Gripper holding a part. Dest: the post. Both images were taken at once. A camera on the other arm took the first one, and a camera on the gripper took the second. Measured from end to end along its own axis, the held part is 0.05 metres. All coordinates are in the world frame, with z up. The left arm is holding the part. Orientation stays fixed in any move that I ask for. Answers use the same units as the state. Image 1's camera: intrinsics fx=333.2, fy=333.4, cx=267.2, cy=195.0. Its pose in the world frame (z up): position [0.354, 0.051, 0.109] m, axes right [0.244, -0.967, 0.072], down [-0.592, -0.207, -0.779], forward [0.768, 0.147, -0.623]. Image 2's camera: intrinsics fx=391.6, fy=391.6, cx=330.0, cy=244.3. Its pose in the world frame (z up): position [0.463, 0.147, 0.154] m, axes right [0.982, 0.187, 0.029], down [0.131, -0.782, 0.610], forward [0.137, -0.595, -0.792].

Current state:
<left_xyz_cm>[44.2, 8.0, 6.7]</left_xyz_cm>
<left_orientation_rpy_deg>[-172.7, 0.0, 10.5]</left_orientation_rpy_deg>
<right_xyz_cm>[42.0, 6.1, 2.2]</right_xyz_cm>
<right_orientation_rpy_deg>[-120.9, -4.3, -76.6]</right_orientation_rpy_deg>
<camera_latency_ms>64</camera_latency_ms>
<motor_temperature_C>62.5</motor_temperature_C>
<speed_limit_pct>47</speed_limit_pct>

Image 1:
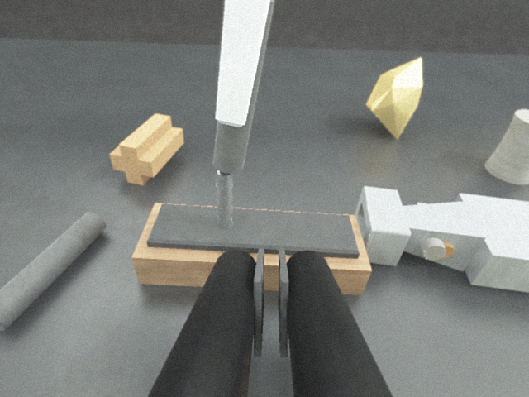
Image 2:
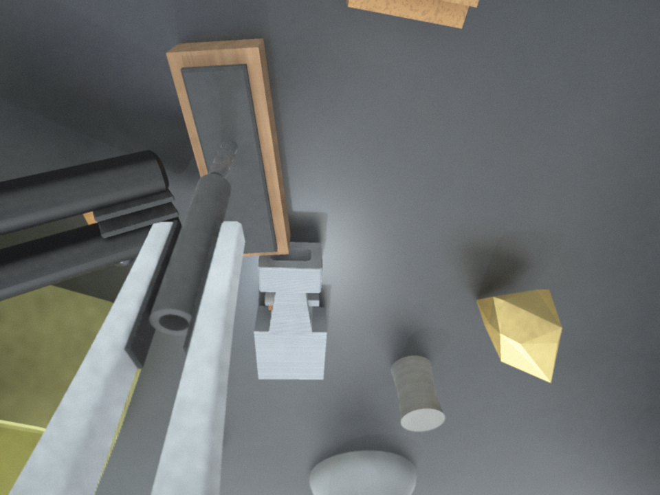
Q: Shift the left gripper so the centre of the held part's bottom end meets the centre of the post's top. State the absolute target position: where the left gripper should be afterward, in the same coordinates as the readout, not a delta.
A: [44.2, 8.1, 6.4]
